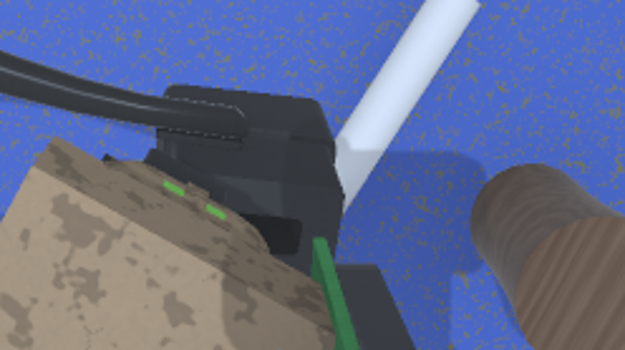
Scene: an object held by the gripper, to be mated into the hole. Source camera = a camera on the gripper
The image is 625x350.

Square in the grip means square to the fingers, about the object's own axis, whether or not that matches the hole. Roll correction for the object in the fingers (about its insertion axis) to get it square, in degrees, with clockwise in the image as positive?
-28°

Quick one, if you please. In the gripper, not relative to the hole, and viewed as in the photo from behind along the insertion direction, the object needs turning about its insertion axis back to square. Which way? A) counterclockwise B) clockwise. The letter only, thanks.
A

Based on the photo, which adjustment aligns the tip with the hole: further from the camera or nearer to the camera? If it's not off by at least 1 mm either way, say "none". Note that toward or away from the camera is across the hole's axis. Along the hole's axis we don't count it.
Further

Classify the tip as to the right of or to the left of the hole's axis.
Left

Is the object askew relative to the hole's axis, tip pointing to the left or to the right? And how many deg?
7° right

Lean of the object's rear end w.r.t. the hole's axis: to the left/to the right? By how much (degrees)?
7° left

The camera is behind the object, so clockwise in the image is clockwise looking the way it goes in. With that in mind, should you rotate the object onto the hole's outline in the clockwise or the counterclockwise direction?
Rotate it in the counterclockwise direction.

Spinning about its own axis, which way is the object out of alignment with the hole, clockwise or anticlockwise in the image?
It's out clockwise.

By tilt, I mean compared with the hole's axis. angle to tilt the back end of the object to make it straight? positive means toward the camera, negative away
-7°

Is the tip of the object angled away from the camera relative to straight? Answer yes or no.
yes
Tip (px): [182, 180]
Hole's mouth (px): [254, 233]
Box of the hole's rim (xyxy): [205, 209, 303, 256]
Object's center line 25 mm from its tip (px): [164, 231]
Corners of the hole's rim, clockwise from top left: [210, 209], [303, 219], [297, 256], [205, 247]
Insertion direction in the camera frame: [0.00, -0.30, 0.95]
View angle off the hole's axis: 25°
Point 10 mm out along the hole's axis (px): [259, 259]
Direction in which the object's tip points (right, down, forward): [0.14, -0.21, 0.97]
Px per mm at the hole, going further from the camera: 5.4
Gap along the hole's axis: 13 mm
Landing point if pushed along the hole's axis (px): [180, 149]
